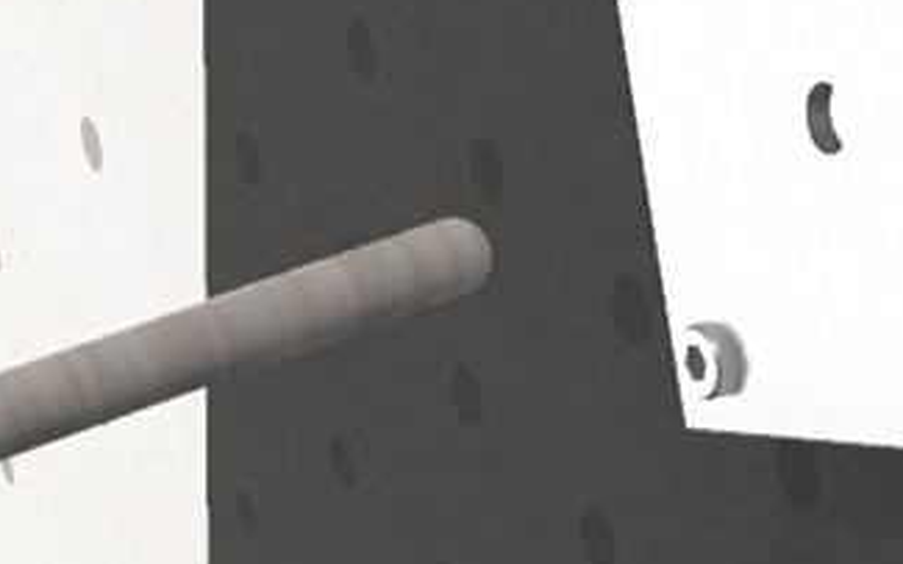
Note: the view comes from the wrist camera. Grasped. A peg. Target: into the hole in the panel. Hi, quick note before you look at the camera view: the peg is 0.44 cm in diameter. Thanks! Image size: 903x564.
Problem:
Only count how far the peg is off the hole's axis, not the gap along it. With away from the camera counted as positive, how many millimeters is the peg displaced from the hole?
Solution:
1 mm
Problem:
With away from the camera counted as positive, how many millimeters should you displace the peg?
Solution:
-1 mm
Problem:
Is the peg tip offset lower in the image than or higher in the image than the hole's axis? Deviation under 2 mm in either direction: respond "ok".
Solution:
Lower
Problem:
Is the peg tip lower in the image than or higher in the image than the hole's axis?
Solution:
Lower
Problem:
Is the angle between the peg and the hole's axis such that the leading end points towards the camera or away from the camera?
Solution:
Away
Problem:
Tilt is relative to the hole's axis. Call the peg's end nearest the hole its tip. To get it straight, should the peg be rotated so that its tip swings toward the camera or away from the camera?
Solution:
Toward the camera
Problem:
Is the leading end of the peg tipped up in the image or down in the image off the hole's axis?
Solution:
Up
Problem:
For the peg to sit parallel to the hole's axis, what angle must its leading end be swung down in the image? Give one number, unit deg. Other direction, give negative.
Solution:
5
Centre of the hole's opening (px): (826, 118)
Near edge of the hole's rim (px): (848, 113)
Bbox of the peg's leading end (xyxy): [473, 229, 493, 263]
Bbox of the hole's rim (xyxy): [803, 79, 849, 157]
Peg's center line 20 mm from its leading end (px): (183, 351)
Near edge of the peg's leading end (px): (491, 244)
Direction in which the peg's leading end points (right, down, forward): [0.81, -0.39, 0.44]
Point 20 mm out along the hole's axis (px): (550, 180)
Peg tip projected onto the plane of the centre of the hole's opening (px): (826, 166)
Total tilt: 6 degrees
